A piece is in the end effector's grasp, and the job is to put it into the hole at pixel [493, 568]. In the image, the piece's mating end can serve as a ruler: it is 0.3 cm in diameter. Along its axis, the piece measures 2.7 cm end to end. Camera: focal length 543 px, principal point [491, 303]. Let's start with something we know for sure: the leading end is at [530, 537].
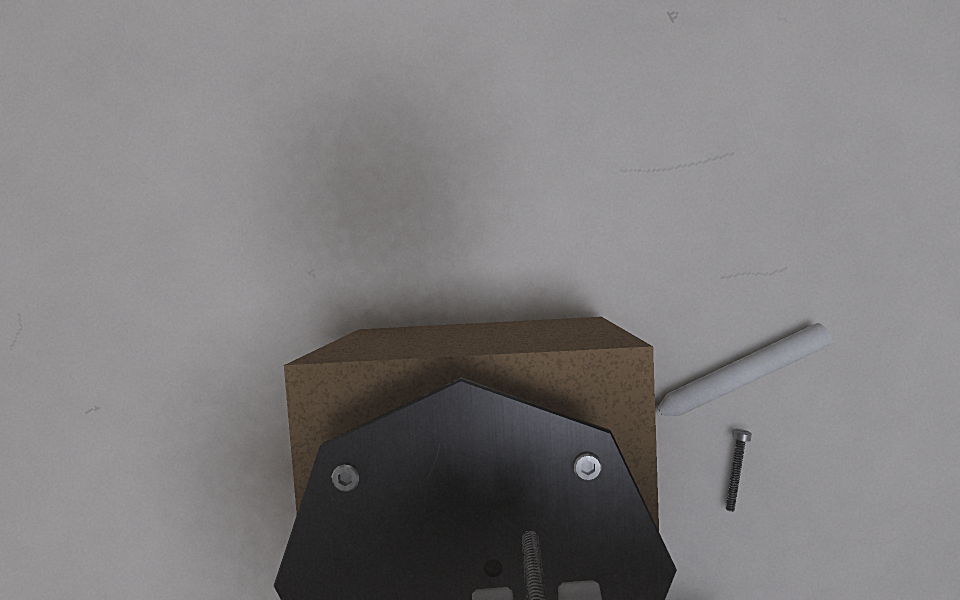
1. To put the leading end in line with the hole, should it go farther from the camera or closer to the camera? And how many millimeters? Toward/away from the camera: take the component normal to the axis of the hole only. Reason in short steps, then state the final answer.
Leading end at [530, 537], hole at [493, 568]
Gap along the axis ≈ 9.6 mm
Pushed straight in, it lands at [527, 512]
Its miss has a component of 55.5 px closer to the camera
Scale that way ≈ 5.01 px/mm
Offset = 55.5 / 5.01 = 11.1 mm
Answer: Farther, 11.1 mm
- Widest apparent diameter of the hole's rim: 19 px
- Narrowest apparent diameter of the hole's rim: 18 px
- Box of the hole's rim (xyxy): [483, 559, 502, 577]
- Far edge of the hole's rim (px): [493, 577]
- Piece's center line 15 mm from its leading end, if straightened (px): [535, 590]
